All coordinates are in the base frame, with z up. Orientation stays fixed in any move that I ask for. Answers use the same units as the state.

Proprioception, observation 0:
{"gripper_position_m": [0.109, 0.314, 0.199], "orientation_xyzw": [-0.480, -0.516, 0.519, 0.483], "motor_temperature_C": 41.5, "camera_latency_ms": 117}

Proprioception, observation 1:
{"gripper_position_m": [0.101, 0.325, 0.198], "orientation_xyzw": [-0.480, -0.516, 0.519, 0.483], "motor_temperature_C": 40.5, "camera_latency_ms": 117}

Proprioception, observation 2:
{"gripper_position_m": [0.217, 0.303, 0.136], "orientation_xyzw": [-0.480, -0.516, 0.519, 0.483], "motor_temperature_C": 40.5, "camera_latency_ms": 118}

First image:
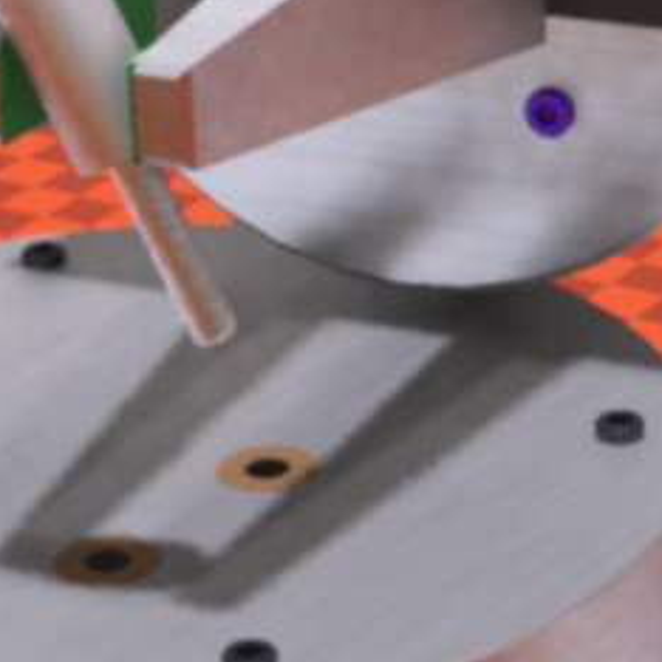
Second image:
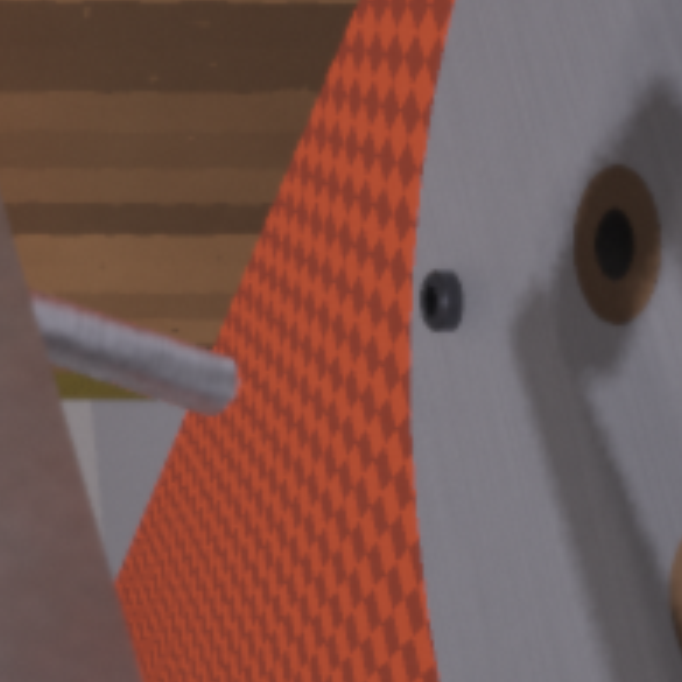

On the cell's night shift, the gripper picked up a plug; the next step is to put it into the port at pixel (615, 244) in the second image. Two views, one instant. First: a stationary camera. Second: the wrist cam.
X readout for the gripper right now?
0.217
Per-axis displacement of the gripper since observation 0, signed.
[0.108, -0.011, -0.063]
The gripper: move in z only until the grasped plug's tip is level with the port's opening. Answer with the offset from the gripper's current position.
[0.000, 0.000, -0.021]
